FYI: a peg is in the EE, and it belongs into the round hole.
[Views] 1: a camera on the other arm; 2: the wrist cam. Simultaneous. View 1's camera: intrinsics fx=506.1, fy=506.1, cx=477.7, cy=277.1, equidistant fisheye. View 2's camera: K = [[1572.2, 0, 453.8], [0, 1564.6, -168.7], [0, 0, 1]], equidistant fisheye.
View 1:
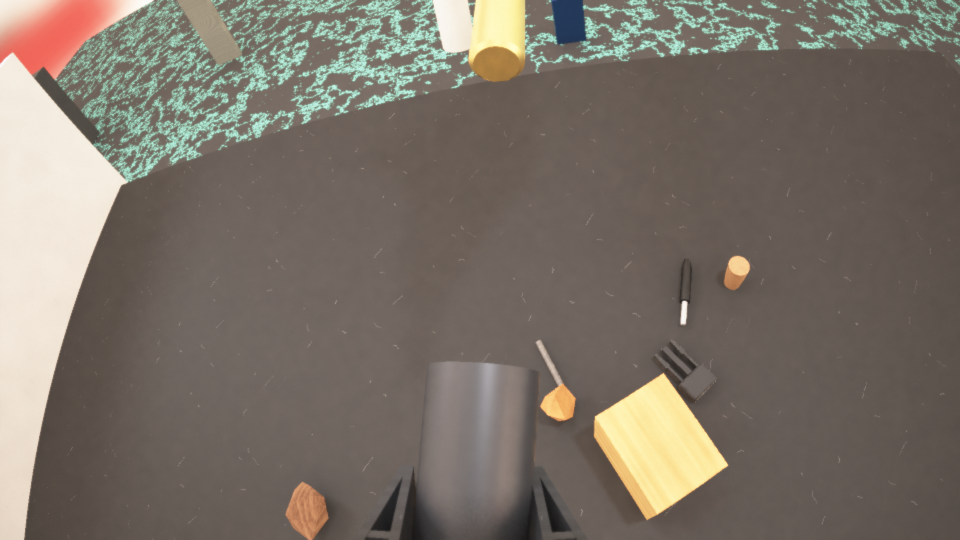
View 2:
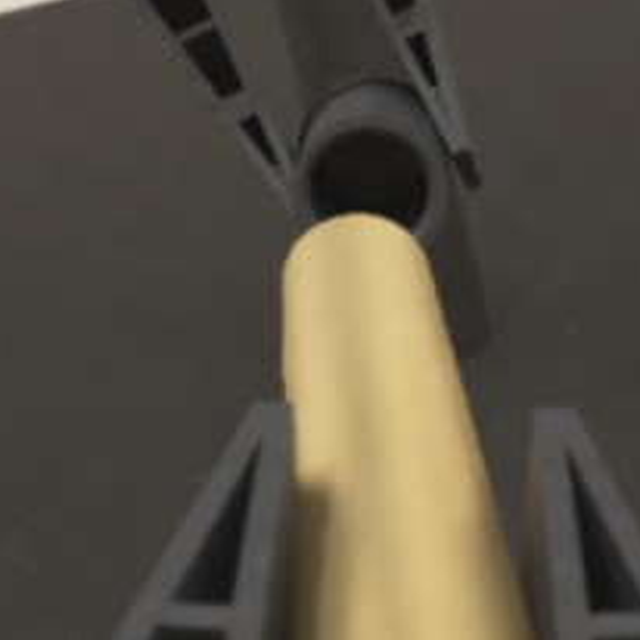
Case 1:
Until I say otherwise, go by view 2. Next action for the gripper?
Tilt the peg's tail end 4 degrees to the left and 8 degrees toward the top of the picture, pivoting on its tip. Move the peg 4.2 mm toward the bottom of the picture. Then guide it straight in.
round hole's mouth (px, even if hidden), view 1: [483, 370]
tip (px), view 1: [496, 64]
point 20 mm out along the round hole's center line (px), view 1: [491, 267]
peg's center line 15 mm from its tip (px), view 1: [498, 27]
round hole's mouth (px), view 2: [369, 193]
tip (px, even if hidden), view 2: [356, 279]
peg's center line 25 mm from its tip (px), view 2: [373, 396]
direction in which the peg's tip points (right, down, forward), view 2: [-0.11, -0.08, 0.99]
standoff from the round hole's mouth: 67.9 mm
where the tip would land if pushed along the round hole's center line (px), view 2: [370, 162]
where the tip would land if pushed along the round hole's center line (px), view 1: [472, 367]
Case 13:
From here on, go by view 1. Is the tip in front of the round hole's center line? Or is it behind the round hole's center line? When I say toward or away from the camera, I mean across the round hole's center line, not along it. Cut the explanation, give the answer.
in front
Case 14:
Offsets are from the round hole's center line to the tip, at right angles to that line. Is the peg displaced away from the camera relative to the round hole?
No
